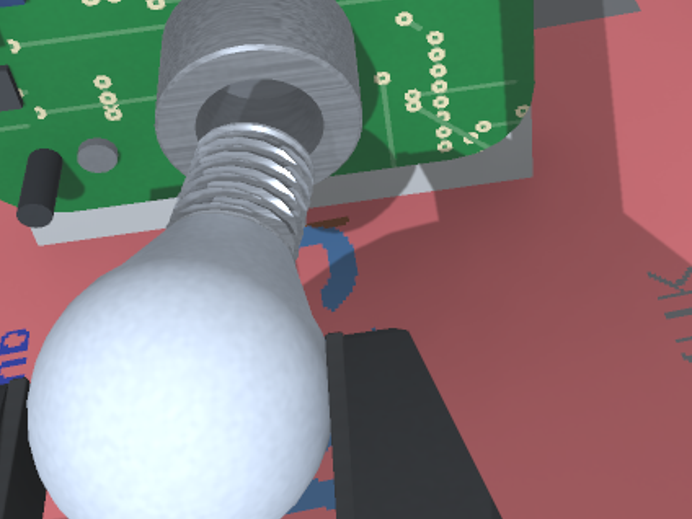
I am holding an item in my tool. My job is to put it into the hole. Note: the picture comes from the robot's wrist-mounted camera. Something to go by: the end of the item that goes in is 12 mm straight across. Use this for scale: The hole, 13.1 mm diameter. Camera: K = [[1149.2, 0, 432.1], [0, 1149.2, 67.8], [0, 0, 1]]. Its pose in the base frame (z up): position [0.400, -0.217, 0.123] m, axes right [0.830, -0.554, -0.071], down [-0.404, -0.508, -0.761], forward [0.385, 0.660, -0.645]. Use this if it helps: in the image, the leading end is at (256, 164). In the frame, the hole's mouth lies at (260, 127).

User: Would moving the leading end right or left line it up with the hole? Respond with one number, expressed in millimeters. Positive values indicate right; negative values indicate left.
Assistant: 0.4
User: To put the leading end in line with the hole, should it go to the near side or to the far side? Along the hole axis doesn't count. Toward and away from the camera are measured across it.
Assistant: Far side
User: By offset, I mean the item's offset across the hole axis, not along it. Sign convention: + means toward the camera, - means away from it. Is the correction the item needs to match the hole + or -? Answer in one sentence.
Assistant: The correction is -.
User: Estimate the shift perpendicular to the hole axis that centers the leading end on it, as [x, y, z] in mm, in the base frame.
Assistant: [-0.1, 0.0, -3.0]
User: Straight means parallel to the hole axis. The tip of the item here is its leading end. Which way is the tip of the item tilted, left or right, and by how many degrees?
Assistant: Right, 12 degrees
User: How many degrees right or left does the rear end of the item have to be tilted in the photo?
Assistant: 12° right.
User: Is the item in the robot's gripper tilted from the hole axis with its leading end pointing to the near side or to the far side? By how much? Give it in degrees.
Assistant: Near side, 1°
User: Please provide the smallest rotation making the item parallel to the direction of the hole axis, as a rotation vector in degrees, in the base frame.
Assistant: [1, 0, 12]
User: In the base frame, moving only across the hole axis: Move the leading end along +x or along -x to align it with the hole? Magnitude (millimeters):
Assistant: -x, 0.1 mm
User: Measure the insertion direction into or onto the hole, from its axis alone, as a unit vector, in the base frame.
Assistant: [0.45, 0.89, 0.00]
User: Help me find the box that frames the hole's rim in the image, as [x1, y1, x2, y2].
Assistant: [195, 78, 323, 173]
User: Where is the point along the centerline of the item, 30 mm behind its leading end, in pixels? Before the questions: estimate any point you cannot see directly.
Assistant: (172, 443)
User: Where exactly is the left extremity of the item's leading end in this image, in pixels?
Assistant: (196, 156)
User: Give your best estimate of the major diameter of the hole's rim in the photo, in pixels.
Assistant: 129 px
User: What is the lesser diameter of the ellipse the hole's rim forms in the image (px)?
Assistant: 94 px
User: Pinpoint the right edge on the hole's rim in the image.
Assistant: (323, 126)
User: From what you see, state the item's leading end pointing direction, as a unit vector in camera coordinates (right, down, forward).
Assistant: [0.09, -0.64, 0.77]
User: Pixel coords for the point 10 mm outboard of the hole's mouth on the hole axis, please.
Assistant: (260, 197)
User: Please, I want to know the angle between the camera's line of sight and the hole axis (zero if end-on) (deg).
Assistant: 42°
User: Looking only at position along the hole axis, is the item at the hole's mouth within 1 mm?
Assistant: No
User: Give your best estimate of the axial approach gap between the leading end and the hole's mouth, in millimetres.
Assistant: 8.5 mm
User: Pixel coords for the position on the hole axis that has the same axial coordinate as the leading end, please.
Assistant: (260, 186)
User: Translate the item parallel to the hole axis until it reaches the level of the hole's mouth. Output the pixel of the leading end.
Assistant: (255, 105)
